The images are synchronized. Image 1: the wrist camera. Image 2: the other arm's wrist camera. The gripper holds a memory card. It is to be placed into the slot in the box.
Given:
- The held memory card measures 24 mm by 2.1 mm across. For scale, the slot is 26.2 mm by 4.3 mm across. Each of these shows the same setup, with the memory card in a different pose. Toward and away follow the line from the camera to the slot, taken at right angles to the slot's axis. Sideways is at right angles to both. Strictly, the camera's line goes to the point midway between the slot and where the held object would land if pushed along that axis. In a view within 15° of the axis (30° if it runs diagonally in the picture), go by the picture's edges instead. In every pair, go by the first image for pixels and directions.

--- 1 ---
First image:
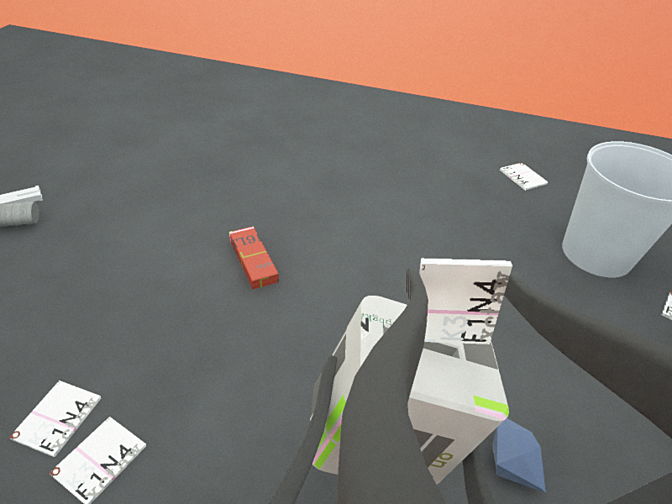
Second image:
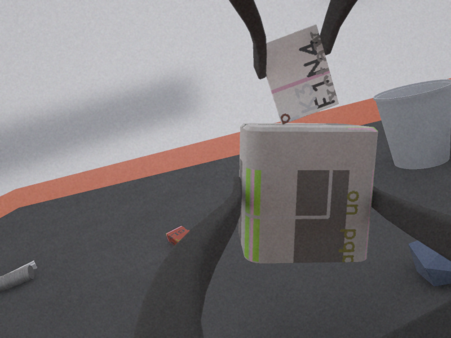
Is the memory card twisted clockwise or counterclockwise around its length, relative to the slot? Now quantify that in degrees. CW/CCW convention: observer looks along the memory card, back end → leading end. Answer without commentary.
0.0°

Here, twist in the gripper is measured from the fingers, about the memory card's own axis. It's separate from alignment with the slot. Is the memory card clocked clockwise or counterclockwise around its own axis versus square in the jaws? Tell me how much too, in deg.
0.0°

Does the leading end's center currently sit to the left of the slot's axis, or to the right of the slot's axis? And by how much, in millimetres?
6.4 mm right
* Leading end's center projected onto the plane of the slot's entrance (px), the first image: (443, 348)
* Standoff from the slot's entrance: 4.3 mm

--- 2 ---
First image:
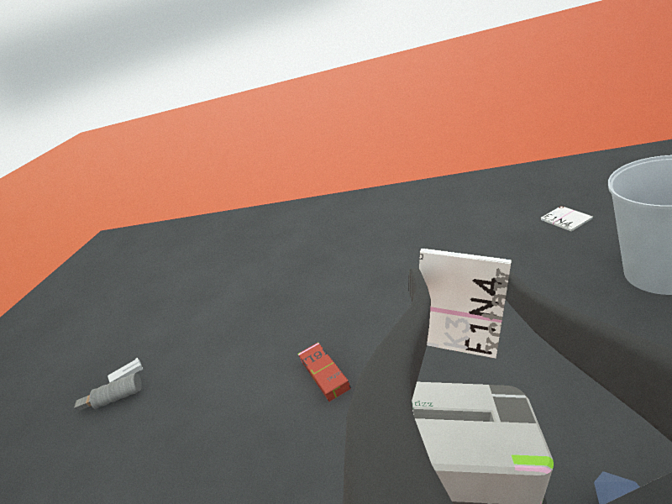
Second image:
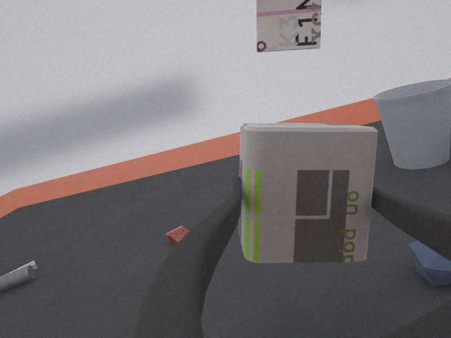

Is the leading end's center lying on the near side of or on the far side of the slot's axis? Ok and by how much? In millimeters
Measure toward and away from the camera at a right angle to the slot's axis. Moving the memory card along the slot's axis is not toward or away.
2.6 mm to the near side

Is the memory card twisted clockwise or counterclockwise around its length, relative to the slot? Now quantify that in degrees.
16.2° clockwise

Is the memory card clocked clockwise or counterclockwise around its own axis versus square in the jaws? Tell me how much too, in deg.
16.2° clockwise

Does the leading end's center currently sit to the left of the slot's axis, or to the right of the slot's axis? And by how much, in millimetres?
2.6 mm left
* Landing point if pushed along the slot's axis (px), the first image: (444, 417)
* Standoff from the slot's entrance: 28.7 mm

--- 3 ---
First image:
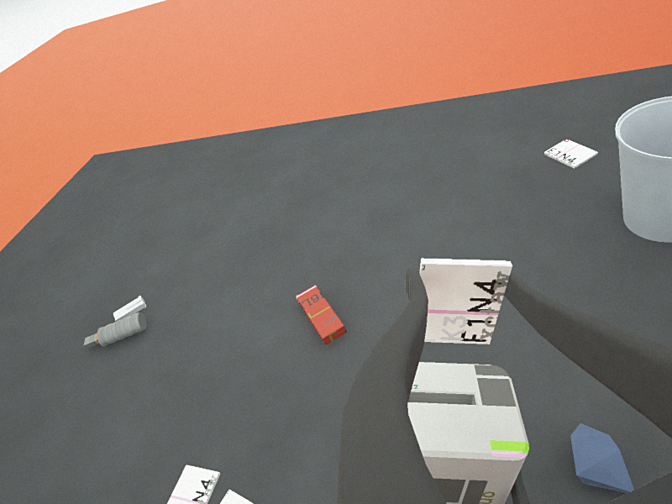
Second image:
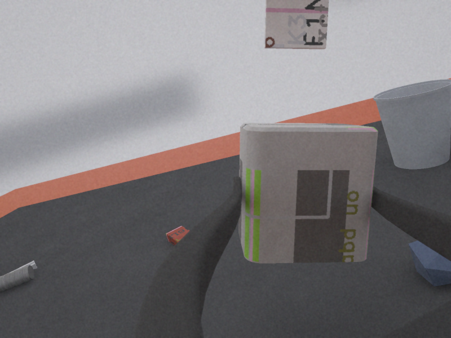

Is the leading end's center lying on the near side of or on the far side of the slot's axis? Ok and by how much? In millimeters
0.0 mm

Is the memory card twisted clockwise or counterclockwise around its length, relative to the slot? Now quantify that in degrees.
0.0°

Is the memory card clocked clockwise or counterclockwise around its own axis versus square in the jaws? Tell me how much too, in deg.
0.0°

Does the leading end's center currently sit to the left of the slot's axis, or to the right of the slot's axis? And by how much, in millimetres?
0.0 mm
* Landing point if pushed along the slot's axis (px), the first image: (437, 397)
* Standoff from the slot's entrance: 29.7 mm

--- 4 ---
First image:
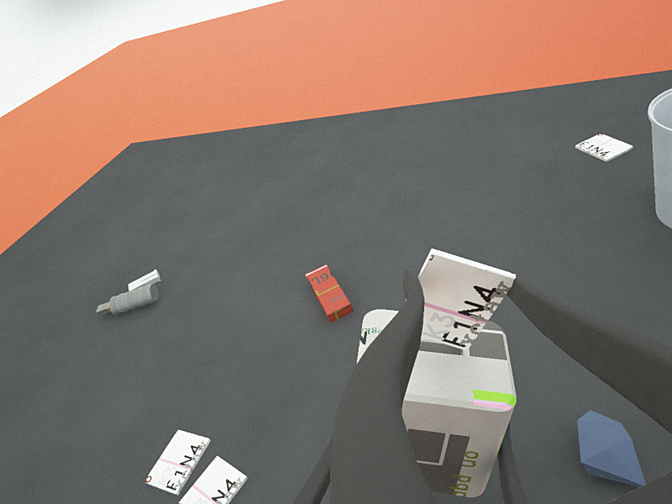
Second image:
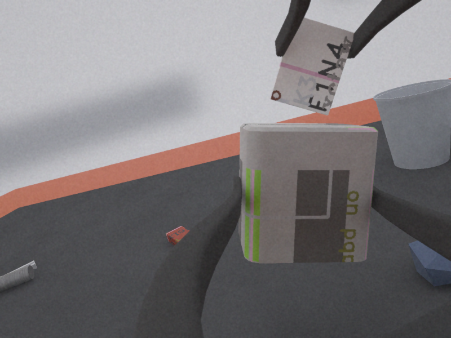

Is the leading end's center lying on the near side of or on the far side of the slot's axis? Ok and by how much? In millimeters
2.8 mm to the near side

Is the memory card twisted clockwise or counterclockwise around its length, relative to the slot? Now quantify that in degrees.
0.4° clockwise

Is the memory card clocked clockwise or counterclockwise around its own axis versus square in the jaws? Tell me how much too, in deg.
6.4° clockwise

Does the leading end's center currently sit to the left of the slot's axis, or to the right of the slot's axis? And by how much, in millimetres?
2.1 mm right
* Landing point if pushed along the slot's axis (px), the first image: (427, 352)
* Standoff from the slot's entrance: 7.0 mm

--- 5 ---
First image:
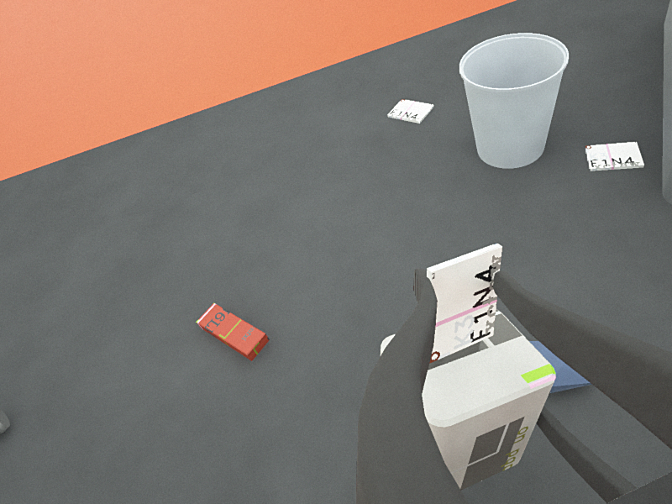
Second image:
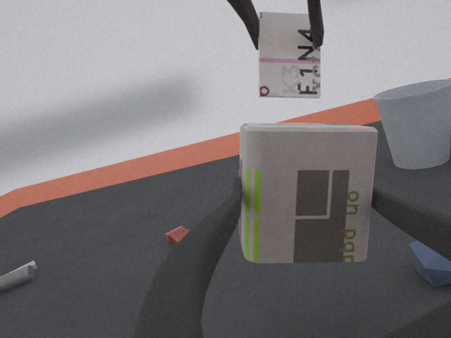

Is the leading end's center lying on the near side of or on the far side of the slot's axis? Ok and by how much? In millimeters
6.0 mm to the near side

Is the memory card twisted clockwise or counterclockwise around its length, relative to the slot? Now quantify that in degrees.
4.4° counterclockwise

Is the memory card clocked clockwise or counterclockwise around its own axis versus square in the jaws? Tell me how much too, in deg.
29.8° counterclockwise

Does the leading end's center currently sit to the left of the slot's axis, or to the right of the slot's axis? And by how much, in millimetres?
1.9 mm right
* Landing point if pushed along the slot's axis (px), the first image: (455, 369)
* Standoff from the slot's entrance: 10.7 mm

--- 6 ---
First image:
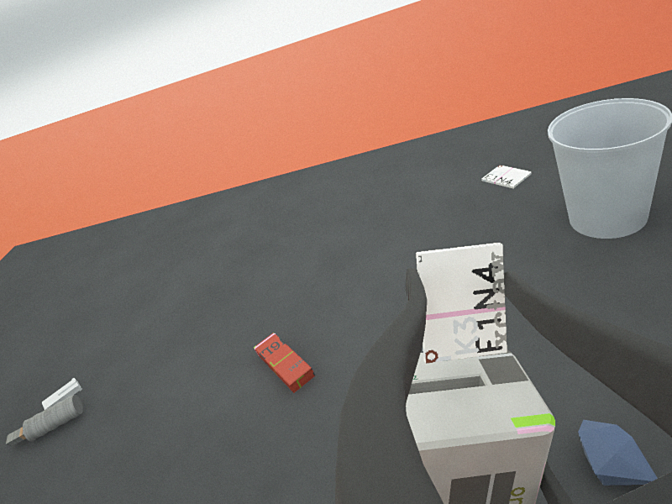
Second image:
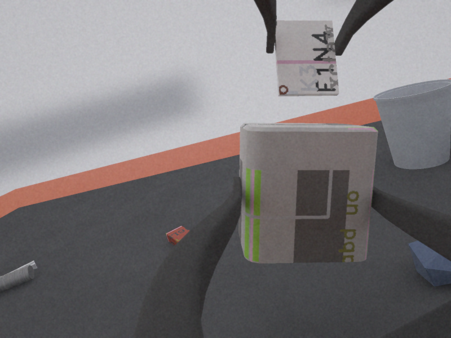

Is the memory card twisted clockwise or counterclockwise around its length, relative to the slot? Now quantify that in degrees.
0.6° counterclockwise

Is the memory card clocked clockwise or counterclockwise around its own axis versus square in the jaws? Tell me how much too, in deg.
8.5° counterclockwise

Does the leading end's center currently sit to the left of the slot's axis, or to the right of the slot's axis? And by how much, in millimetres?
6.1 mm right
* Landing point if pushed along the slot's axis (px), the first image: (461, 387)
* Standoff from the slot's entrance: 11.7 mm
